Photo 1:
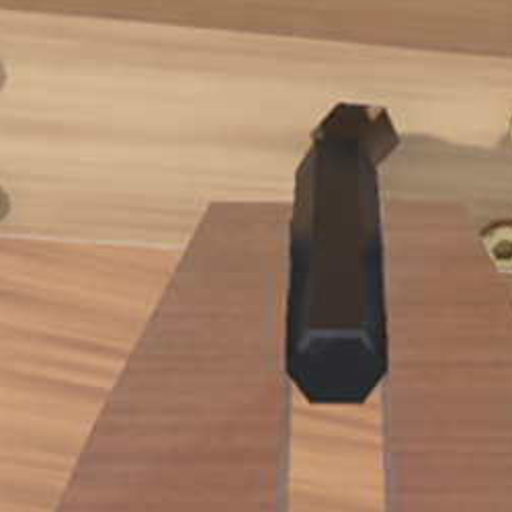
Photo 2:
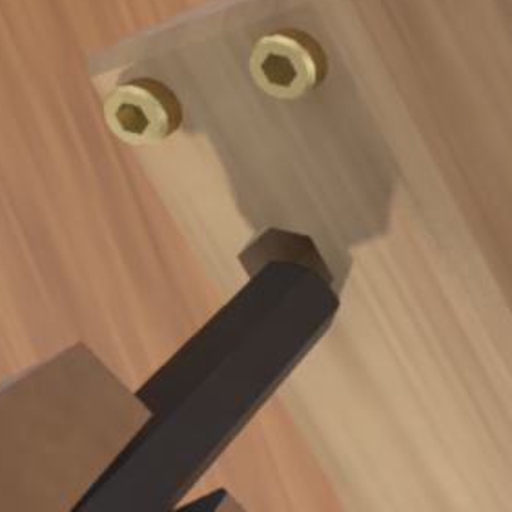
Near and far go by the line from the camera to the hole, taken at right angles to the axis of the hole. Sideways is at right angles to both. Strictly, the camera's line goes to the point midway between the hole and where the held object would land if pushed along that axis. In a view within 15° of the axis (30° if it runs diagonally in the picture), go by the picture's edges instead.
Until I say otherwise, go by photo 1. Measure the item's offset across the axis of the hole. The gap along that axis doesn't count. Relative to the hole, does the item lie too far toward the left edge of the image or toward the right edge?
It lies too far toward the left edge.
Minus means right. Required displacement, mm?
-2.1 mm
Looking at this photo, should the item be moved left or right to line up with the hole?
It should be moved right.
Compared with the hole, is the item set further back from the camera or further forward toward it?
Further back
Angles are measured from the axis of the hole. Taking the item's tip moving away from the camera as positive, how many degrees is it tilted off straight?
9°
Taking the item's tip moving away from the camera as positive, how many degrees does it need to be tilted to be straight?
-9°
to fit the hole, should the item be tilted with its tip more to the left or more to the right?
left
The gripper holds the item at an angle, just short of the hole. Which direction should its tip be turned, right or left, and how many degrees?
Left, 3 degrees
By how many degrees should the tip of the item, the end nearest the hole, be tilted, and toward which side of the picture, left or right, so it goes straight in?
3° to the left
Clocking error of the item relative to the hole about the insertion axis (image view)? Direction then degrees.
CCW 8 deg
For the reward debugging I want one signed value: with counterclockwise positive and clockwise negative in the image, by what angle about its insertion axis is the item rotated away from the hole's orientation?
8°
